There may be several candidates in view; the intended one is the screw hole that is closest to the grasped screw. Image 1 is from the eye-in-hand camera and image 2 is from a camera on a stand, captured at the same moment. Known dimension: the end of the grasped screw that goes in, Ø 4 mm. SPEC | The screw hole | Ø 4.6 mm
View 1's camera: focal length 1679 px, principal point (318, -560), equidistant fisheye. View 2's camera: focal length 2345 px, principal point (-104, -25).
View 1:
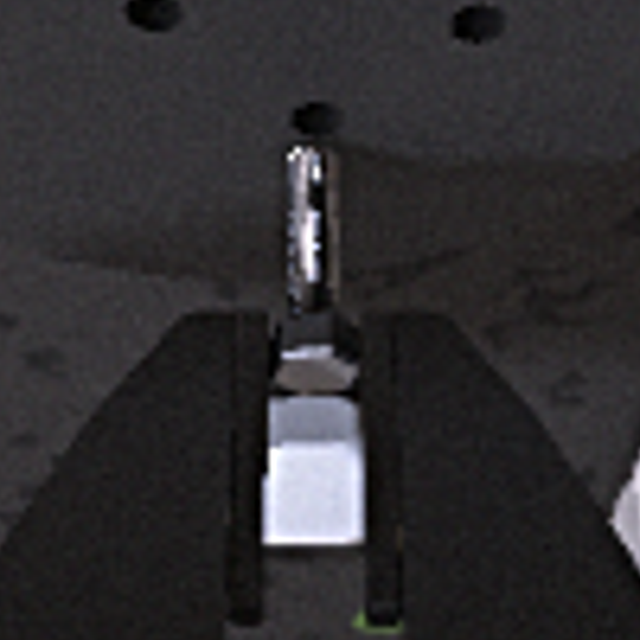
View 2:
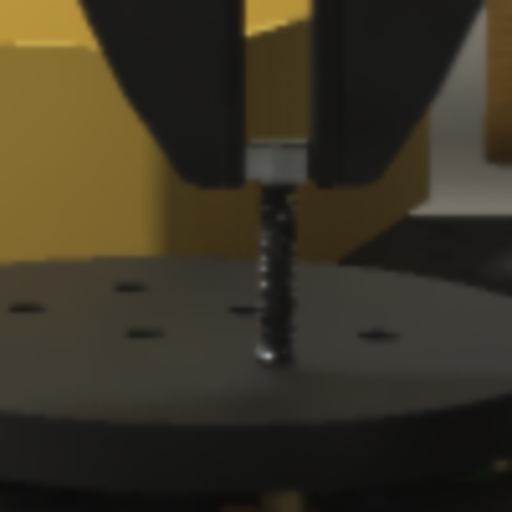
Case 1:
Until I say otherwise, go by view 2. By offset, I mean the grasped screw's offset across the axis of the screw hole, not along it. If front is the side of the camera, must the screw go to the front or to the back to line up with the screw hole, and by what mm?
To the back, 3.8 mm.
